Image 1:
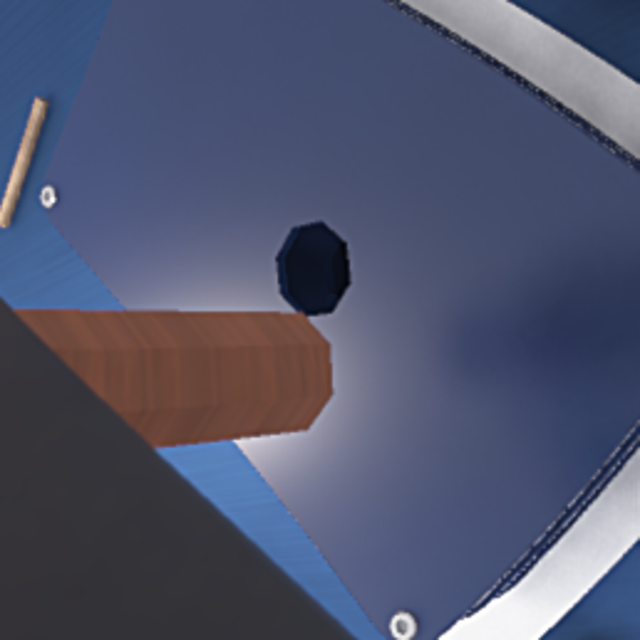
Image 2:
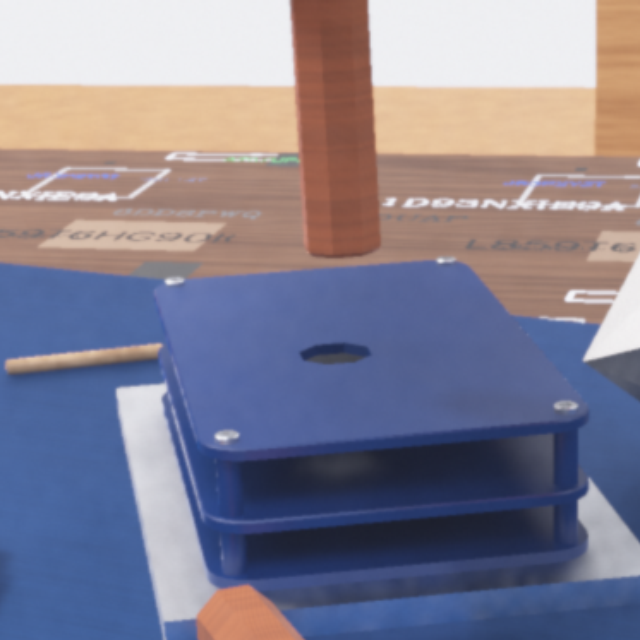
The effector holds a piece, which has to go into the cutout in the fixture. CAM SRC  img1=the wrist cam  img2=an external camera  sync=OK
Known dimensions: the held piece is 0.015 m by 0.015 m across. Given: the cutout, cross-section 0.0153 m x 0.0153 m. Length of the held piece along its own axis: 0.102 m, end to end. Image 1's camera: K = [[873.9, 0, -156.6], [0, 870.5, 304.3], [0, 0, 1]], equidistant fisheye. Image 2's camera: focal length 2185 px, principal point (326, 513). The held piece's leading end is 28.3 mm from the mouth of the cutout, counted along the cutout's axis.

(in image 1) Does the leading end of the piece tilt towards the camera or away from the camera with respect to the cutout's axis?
towards

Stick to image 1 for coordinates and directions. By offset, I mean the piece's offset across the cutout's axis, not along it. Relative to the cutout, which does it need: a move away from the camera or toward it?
away

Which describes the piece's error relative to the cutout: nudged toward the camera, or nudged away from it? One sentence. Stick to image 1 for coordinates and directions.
It's nudged toward the camera.

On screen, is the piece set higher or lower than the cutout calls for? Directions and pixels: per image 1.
lower

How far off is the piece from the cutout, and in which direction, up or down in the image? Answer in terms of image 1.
15 mm down
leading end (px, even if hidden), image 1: (291, 372)
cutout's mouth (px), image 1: (312, 269)
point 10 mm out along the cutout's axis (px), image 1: (276, 269)
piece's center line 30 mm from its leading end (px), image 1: (116, 381)
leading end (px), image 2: (342, 251)
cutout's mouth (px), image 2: (335, 353)
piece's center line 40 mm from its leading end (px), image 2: (331, 54)
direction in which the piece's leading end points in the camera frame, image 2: [0.06, 0.95, 0.31]
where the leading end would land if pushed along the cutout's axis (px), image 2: (347, 383)
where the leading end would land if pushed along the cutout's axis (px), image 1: (396, 359)
